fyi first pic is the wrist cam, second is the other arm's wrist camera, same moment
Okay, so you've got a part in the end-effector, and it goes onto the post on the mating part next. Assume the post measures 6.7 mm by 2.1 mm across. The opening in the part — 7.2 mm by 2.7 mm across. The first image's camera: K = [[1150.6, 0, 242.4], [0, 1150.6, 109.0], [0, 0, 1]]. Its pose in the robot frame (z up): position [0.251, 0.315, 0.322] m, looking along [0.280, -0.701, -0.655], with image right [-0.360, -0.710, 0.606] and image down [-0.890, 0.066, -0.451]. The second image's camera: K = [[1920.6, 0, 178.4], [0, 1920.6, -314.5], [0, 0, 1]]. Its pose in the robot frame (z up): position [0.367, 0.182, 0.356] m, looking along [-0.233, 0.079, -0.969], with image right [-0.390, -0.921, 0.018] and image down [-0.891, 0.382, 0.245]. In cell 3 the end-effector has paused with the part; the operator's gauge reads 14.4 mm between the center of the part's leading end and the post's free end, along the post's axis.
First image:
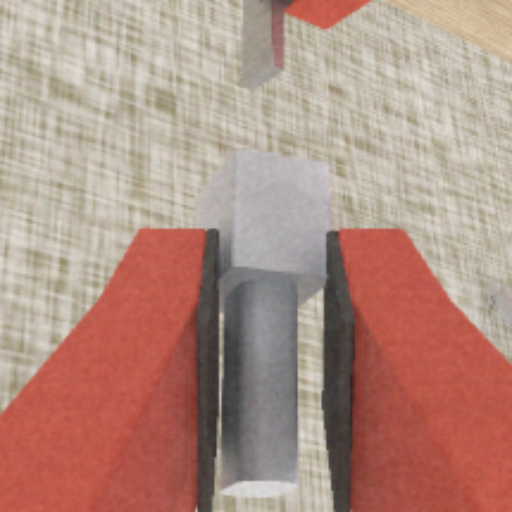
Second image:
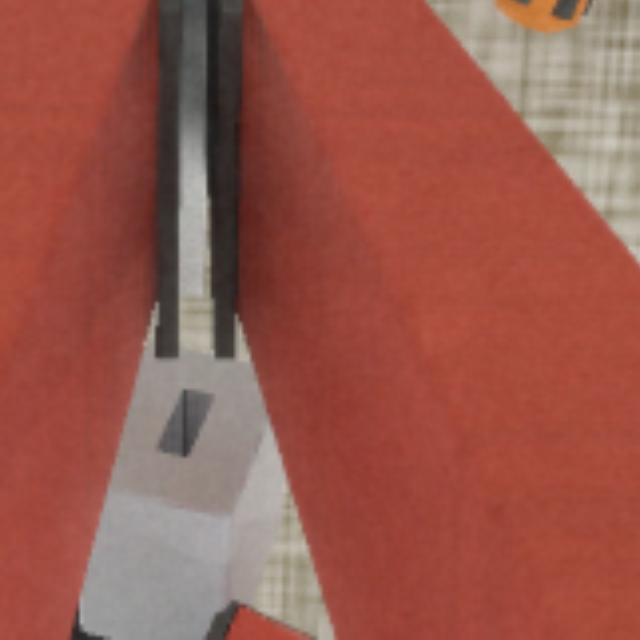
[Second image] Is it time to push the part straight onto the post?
Not yet. Twist the part 18 degrees clockwise, as seen from its rear end. Then slide it straight on.
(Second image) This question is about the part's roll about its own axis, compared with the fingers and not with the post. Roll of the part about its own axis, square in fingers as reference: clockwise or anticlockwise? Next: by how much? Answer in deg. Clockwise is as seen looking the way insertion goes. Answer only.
clockwise, 19 degrees
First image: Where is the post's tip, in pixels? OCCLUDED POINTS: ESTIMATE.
x=262, y=77
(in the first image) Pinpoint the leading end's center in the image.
x=260, y=180
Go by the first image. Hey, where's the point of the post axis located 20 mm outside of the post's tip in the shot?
x=260, y=223
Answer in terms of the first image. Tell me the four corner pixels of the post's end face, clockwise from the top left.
x=240, y=85, x=271, y=65, x=285, y=70, x=253, y=90
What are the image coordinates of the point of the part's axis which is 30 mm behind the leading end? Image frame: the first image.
x=259, y=429
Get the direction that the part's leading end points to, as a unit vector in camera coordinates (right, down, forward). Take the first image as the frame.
[0.01, -0.89, 0.46]
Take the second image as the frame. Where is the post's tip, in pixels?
x=189, y=267
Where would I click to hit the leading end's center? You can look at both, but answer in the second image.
x=185, y=422
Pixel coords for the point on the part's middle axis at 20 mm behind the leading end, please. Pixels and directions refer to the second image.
x=184, y=622
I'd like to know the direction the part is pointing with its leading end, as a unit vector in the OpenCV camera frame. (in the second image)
[0.01, -0.94, -0.35]
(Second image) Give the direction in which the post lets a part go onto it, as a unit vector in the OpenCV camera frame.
[0.01, -0.94, -0.35]
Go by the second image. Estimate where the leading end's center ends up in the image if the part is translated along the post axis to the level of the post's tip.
x=188, y=266
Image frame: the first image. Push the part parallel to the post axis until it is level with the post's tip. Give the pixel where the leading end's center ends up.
x=261, y=78
